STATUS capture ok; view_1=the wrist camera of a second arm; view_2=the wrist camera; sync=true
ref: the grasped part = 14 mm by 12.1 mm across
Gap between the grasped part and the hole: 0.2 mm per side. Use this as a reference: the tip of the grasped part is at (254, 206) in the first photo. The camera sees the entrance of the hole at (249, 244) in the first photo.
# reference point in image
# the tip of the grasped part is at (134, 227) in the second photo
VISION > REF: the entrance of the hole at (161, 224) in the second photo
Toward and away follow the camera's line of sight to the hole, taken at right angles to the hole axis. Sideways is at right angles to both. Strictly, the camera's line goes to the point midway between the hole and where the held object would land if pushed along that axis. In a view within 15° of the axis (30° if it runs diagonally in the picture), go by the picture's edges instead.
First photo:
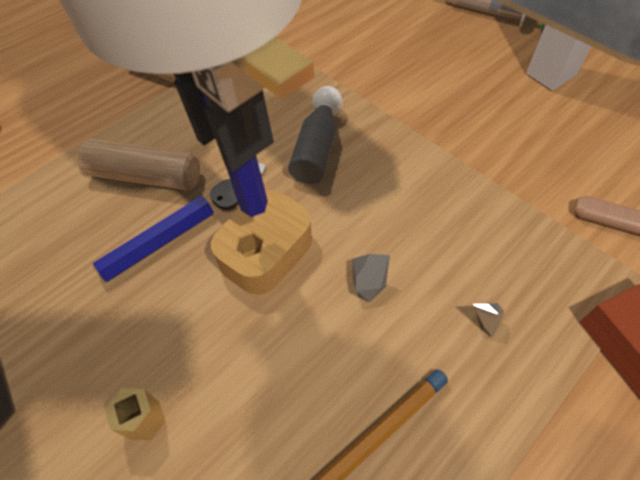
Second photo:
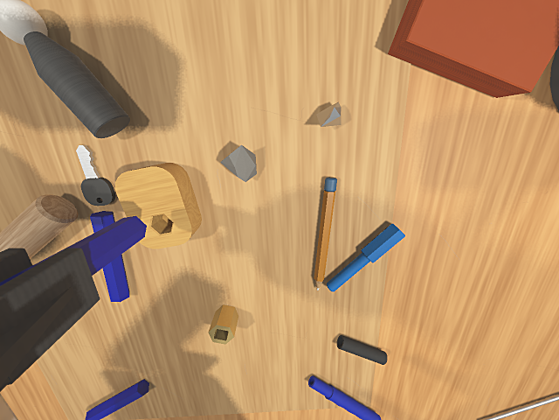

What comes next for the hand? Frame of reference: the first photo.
Tilt the grasped part's back end 2.2° toward the viewer, pivoting on its leading end. Move the grasped part 7.1 mm to the left and 4.5 mm toward the viewer. Then slide it straight in.
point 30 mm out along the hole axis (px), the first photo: (240, 210)
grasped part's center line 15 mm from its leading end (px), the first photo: (248, 186)
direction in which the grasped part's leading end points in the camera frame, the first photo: [0.07, 0.55, 0.83]
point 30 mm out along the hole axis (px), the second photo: (133, 246)
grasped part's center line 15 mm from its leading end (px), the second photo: (114, 239)
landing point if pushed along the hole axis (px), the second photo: (157, 212)
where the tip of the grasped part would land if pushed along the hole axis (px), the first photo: (261, 233)
